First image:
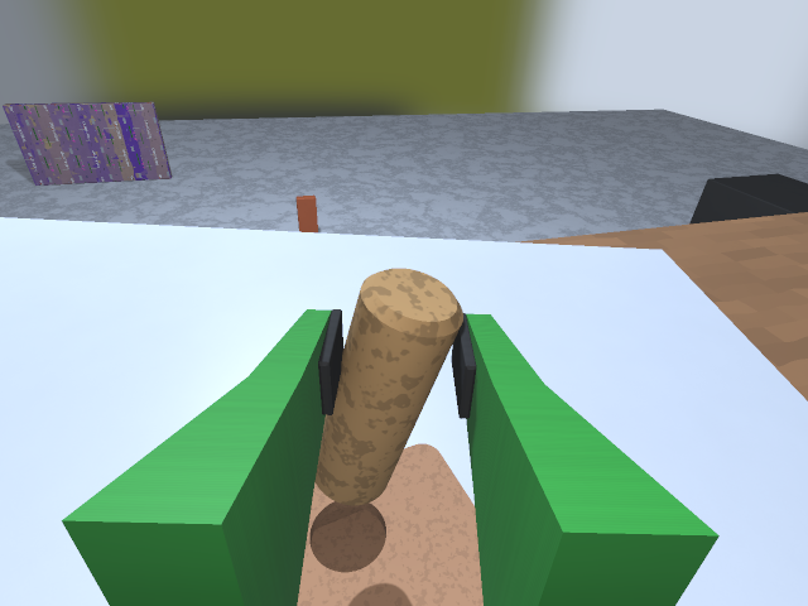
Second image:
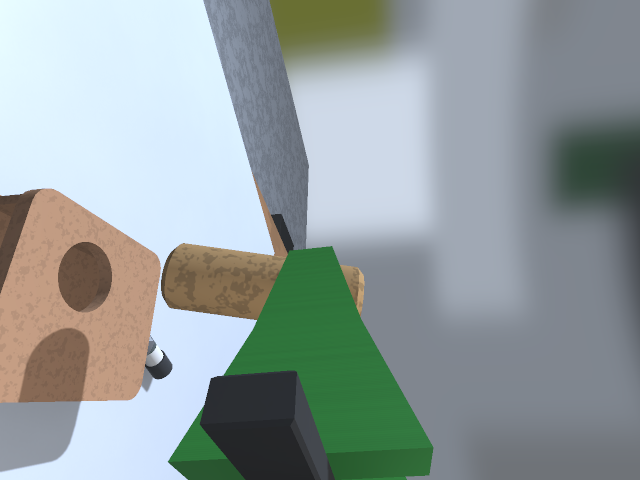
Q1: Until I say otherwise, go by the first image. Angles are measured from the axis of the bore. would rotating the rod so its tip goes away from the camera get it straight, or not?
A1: no
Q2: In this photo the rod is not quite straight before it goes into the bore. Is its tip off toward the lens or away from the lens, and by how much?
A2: Away from the lens, 4°
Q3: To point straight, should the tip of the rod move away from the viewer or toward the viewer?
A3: toward
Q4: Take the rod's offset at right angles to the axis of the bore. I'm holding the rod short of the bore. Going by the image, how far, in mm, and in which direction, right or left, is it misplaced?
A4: 1.2 mm, right
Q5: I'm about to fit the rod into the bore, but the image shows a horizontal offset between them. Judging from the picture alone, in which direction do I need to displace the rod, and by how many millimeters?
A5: Left, 1.2 mm.
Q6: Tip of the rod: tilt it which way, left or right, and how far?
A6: 14° to the right
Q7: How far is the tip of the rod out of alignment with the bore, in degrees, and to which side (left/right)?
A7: 14 degrees, left
